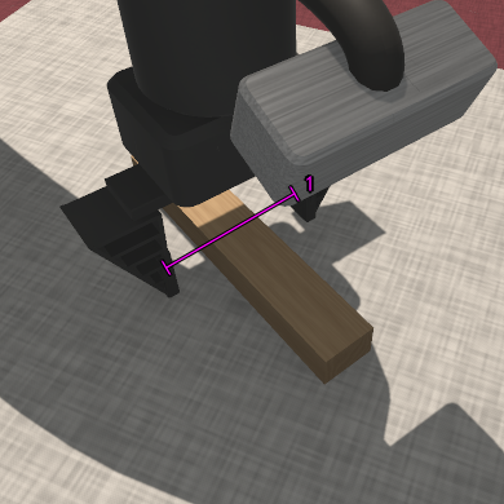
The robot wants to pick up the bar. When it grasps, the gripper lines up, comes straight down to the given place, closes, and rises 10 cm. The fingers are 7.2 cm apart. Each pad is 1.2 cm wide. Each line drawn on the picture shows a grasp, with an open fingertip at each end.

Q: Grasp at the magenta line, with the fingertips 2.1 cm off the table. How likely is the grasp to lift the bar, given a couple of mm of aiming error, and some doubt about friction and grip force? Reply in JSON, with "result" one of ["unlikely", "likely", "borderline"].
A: {"result": "unlikely"}
